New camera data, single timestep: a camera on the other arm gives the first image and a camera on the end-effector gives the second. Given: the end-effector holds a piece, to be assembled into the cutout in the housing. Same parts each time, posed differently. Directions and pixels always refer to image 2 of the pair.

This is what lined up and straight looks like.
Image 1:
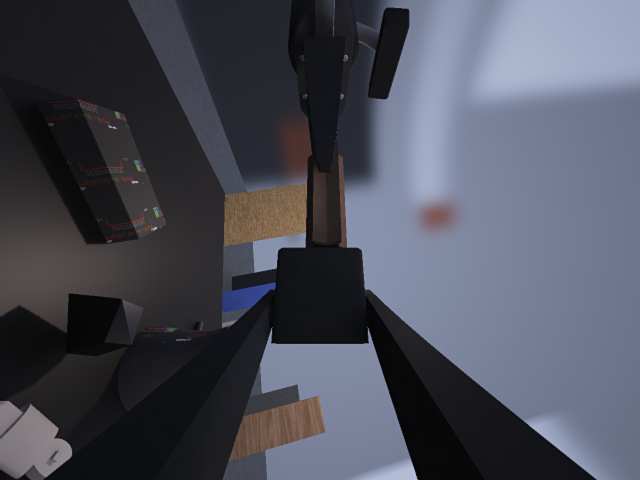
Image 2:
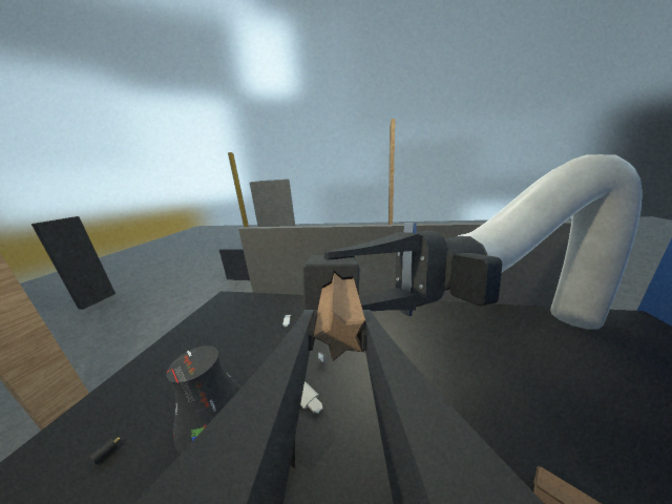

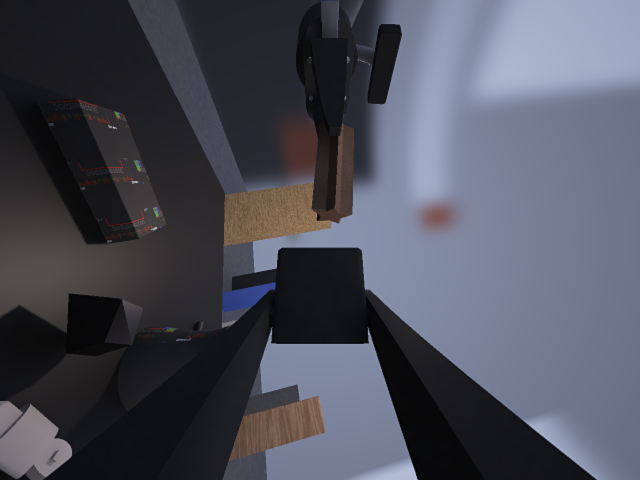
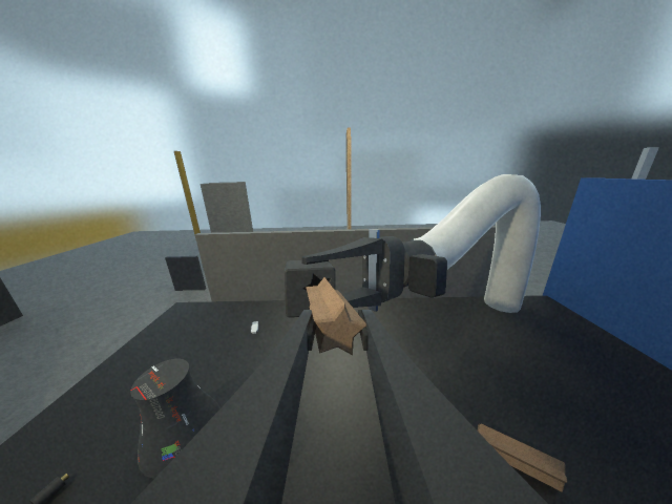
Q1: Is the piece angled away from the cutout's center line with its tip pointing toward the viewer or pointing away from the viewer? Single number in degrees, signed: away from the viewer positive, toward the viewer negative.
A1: 4

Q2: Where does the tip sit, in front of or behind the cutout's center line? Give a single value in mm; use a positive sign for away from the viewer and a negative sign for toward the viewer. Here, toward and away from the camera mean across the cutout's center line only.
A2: -3
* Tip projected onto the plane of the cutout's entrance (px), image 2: (318, 284)

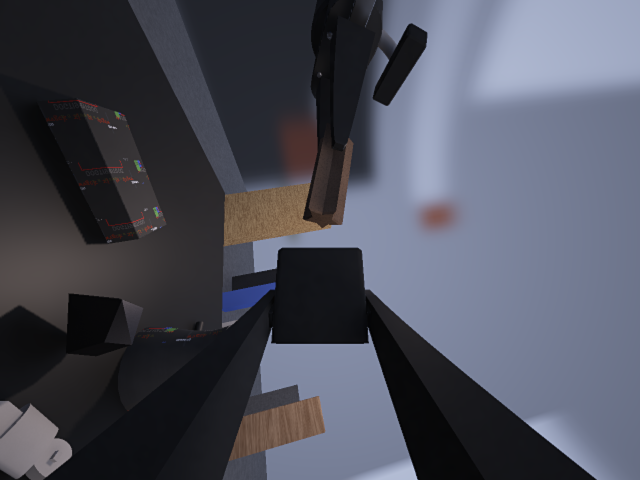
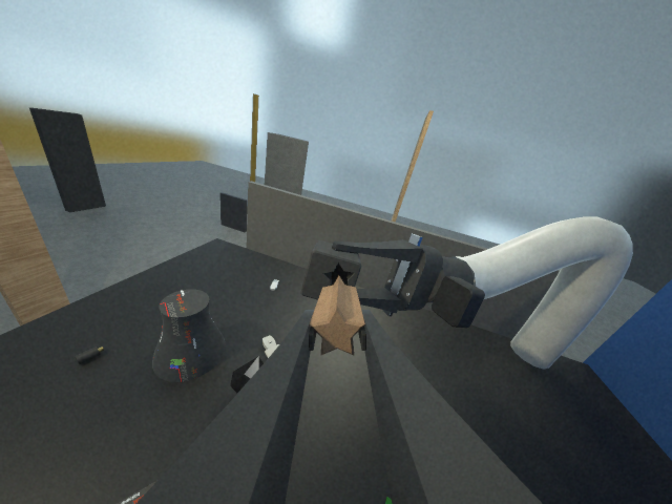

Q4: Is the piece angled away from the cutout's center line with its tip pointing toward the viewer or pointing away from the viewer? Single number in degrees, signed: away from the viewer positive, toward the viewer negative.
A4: 10

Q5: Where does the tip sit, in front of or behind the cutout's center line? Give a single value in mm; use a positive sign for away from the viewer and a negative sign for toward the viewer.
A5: 3
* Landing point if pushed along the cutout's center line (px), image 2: (339, 281)

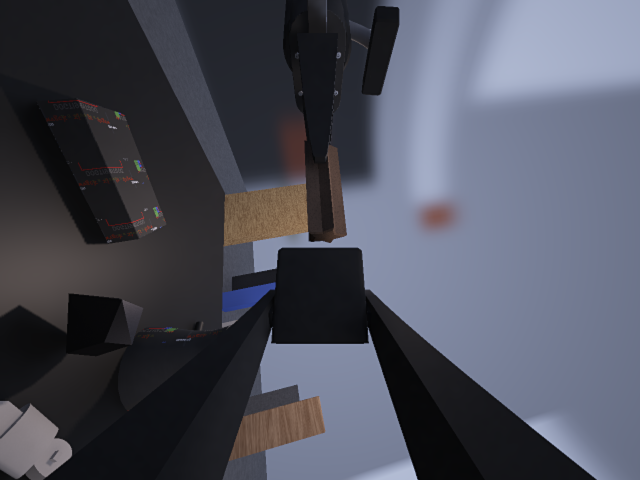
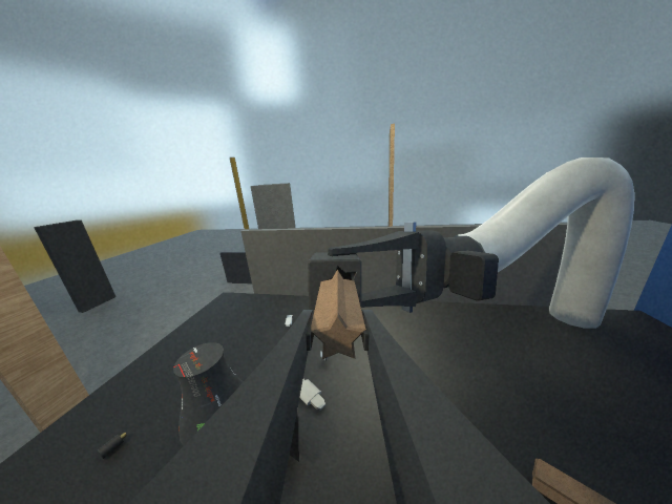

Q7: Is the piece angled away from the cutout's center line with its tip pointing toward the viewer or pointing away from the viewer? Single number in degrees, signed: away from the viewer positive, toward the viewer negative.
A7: -3
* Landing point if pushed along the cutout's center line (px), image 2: (337, 281)
